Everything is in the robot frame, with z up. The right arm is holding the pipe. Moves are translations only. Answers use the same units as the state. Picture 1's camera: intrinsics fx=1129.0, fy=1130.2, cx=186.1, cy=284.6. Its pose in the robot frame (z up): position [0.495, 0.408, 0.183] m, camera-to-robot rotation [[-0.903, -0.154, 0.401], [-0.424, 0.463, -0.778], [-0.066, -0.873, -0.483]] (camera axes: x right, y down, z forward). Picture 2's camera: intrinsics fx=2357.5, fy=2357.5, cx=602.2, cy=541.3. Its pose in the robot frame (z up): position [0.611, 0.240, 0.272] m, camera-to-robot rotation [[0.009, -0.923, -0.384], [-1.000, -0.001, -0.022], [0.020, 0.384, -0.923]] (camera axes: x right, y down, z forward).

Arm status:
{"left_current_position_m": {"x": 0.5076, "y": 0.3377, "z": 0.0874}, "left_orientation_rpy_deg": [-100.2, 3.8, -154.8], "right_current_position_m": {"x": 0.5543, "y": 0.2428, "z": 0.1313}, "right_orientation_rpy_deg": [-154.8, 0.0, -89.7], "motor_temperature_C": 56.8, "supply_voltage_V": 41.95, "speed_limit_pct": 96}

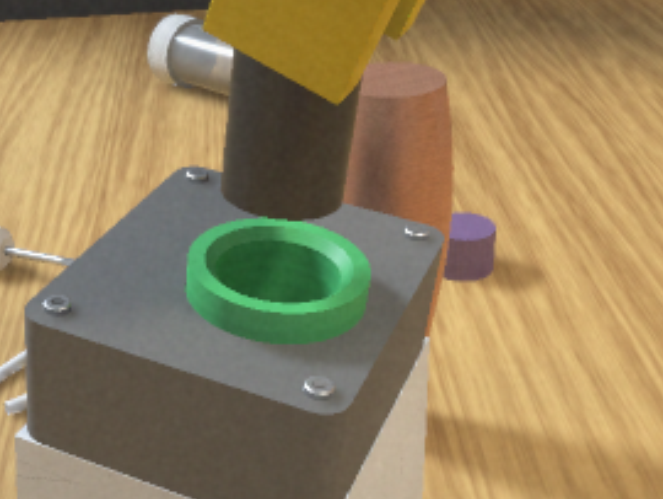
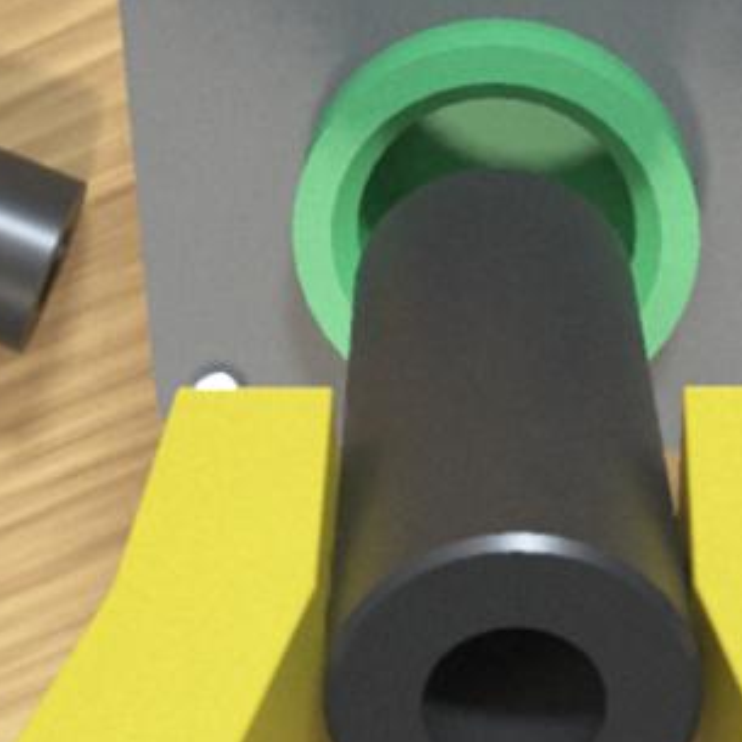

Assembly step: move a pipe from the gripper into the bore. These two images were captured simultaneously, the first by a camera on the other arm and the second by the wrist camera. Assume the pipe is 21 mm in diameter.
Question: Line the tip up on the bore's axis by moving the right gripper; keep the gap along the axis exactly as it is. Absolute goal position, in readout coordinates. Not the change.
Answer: {"x": 0.5533, "y": 0.2429, "z": 0.1312}
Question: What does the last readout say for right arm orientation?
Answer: [-154.8, 0.0, -89.7]
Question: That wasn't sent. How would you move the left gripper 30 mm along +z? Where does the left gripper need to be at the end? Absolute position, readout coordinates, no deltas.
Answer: {"x": 0.5076, "y": 0.3377, "z": 0.1174}
